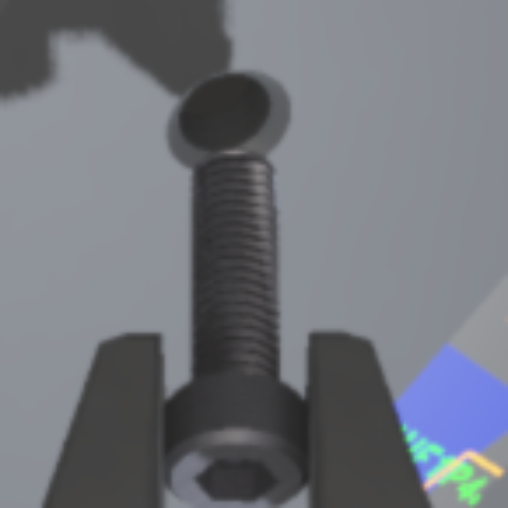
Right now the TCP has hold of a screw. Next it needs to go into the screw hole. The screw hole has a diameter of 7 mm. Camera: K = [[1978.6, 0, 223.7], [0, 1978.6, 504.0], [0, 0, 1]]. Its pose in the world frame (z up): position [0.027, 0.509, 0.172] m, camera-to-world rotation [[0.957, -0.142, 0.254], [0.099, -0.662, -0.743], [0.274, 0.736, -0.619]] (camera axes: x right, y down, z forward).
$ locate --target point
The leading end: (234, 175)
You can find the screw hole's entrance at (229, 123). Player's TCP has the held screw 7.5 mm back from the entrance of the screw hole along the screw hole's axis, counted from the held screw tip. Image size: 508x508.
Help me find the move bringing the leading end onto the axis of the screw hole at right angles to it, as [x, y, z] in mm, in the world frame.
[1.9, -1.5, 0.0]

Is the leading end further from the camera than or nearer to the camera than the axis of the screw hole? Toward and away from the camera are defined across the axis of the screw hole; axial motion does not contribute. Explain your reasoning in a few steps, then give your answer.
Leading end at (234, 175), screw hole at (229, 123)
Gap along the axis ≈ 7.5 mm
Pushed straight in, it lands at (205, 109)
Its miss has a component of 23.0 px nearer to the camera
Scale that way ≈ 10.64 px/mm
Offset = 23.0 / 10.64 = 2.2 mm
Answer: Nearer

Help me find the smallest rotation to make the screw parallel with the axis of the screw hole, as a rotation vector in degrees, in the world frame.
[-8, 15, 0]

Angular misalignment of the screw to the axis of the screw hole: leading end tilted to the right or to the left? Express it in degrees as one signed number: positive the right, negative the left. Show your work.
Leading end at (234, 175)
20 mm back along its center line: (235, 410)
If it were straight, that would be at (322, 377)
The difference has a component of 93.5 px to the left
At about 15.88 px/mm, that's 93.5 / 15.88 = 5.9 mm
Its back end leans asin(5.9 / 20) = 17° that way, so its leading end points to the right
Answer: 17

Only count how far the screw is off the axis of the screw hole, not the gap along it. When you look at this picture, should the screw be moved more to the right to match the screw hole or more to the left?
right

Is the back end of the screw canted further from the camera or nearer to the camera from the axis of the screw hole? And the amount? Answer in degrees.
2 degrees further
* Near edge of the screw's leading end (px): (221, 147)
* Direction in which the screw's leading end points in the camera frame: [0.00, -0.84, 0.55]
